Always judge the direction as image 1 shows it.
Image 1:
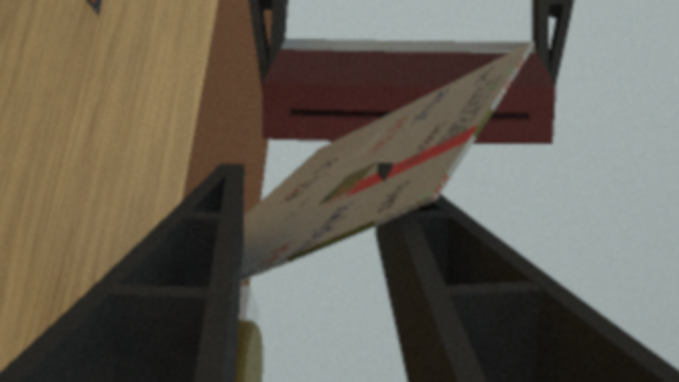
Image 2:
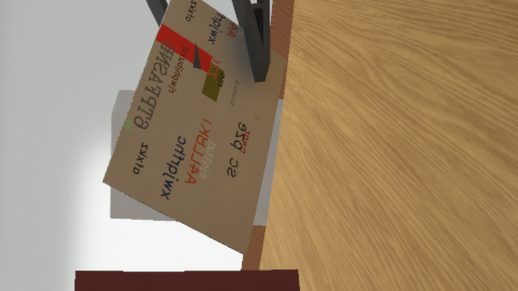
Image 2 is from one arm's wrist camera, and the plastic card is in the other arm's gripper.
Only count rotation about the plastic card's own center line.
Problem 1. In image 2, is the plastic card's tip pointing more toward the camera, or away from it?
toward
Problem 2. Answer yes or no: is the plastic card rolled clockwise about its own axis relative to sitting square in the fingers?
no
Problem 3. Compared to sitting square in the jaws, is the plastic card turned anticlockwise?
yes
